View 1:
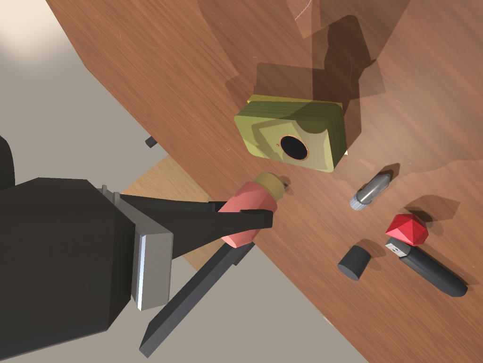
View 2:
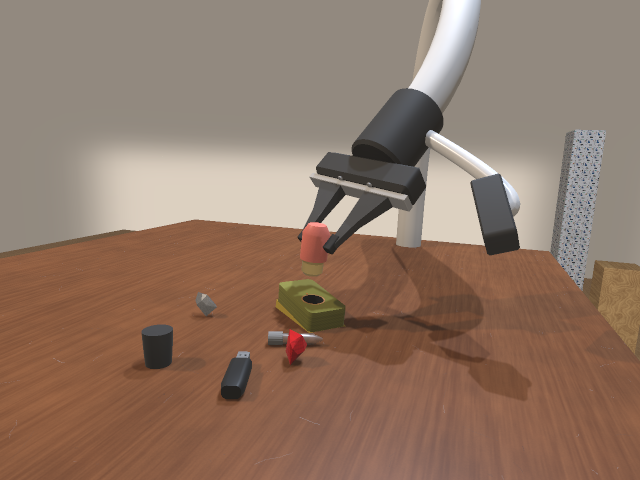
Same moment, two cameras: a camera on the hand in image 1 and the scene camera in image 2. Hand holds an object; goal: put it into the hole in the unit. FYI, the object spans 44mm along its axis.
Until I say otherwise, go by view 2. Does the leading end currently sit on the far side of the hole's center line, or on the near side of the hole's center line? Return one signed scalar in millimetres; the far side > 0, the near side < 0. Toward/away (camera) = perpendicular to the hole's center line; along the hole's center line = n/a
-2.6
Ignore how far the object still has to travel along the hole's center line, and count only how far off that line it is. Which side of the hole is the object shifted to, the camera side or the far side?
The camera side, 2.6 mm.
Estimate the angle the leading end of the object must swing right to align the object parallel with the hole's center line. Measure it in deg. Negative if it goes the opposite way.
+2
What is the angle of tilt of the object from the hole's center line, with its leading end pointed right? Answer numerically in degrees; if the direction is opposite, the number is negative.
-2
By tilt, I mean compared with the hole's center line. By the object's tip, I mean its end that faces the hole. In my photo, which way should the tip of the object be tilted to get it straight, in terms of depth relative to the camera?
Away from the camera
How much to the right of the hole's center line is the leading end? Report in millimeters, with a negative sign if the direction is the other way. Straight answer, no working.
-3.4
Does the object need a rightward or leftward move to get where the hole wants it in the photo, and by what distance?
Rightward, 3.4 mm
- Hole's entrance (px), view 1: [293, 148]
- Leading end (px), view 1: [274, 180]
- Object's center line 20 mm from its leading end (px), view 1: [253, 204]
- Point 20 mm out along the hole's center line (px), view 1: [275, 170]
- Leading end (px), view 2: [311, 274]
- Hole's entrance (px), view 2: [313, 299]
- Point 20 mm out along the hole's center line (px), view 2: [315, 278]
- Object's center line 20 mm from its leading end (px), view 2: [314, 251]
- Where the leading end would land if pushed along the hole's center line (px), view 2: [309, 300]
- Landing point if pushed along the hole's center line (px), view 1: [295, 153]
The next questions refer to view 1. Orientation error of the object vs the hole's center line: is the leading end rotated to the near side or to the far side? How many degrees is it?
1° to the far side
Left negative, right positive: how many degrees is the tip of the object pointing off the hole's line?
2°
